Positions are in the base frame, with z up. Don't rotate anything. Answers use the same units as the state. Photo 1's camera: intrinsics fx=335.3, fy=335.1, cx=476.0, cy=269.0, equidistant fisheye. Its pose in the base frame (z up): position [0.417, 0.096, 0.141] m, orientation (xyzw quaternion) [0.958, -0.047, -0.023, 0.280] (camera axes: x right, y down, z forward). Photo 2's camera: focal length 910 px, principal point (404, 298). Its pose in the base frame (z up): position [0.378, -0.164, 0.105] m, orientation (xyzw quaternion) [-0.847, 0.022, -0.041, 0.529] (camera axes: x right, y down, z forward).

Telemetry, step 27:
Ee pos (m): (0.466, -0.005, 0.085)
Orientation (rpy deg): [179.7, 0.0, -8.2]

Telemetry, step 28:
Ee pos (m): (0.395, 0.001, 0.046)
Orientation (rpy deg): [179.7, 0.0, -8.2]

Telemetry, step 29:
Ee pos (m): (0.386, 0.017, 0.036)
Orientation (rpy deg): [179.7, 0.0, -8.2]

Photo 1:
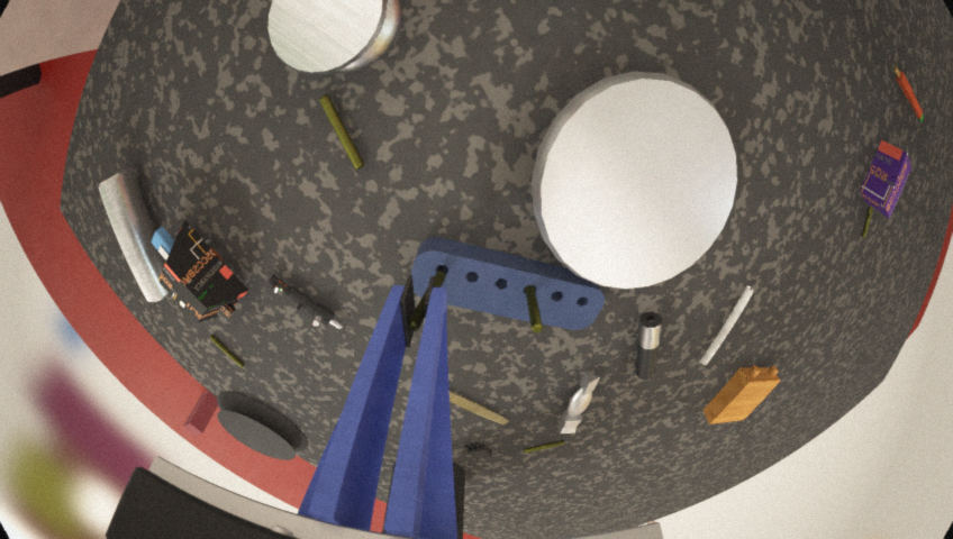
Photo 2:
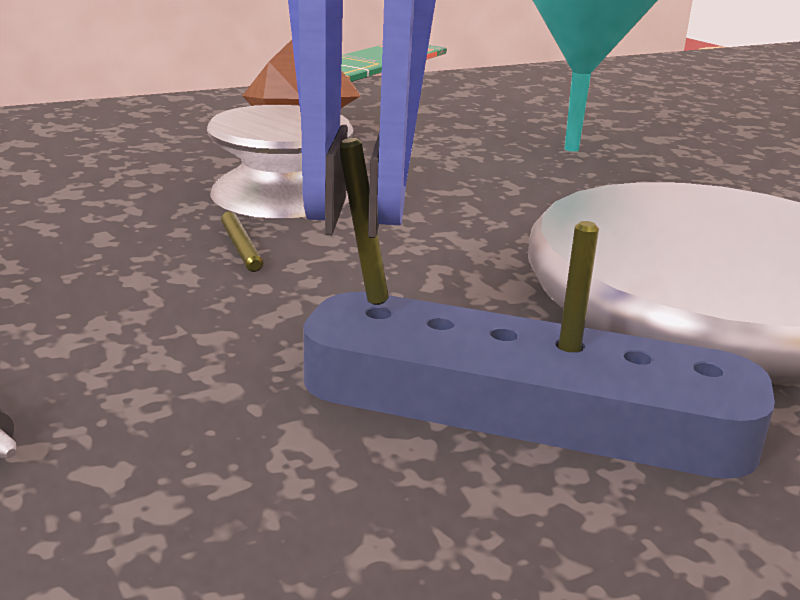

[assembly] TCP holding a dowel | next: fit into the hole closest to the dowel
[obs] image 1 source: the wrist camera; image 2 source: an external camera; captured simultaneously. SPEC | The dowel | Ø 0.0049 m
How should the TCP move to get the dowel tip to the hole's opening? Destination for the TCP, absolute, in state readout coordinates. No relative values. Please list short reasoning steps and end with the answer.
Now at (0.386, 0.017, 0.036)
Move by (0.000, 0.000, -0.003)
x: 0.386 + 0.000 = 0.386
y: 0.017 + 0.000 = 0.017
z: 0.036 - 0.003 = 0.033
Answer: (0.386, 0.017, 0.033)

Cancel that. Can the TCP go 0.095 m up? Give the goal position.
(0.386, 0.017, 0.131)

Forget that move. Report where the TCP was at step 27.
(0.466, -0.005, 0.085)
